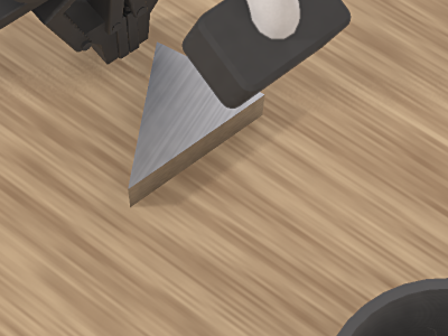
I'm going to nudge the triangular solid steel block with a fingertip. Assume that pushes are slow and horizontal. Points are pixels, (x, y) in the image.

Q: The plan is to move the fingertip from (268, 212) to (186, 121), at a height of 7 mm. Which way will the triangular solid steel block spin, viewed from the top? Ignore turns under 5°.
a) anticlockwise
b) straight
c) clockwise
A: b
